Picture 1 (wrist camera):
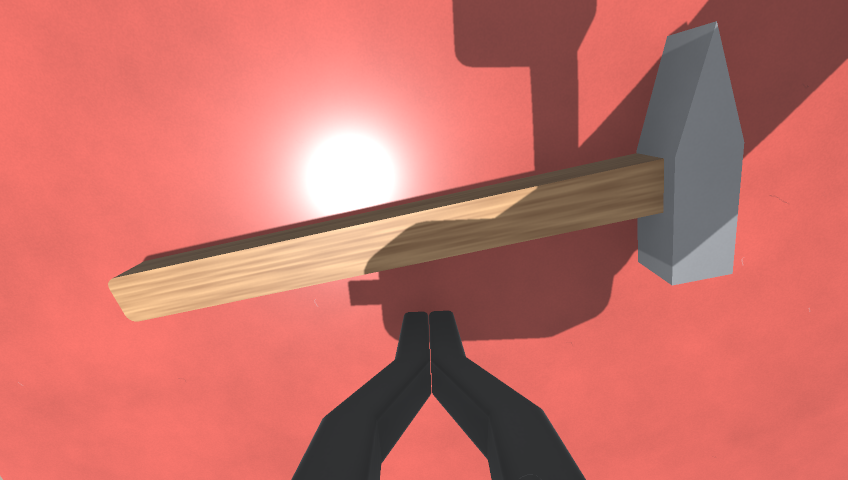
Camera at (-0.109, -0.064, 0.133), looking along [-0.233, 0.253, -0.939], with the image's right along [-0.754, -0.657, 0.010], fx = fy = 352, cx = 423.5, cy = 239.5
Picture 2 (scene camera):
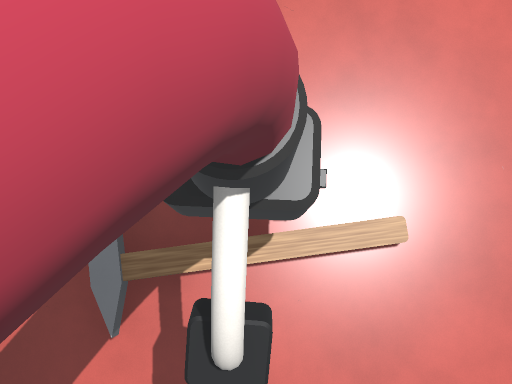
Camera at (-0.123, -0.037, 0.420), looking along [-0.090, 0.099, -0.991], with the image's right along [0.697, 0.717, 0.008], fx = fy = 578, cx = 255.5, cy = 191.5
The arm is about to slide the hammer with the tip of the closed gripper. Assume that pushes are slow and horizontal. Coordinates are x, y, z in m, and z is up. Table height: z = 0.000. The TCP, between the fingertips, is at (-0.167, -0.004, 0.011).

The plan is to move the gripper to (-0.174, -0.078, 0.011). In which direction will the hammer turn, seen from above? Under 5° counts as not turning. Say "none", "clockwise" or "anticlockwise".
clockwise

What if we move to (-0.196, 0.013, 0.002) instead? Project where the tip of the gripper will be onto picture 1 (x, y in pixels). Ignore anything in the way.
(451, 377)

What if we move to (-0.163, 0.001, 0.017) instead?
(415, 340)

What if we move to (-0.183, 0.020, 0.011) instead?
(421, 386)

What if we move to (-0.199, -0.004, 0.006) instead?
(483, 364)
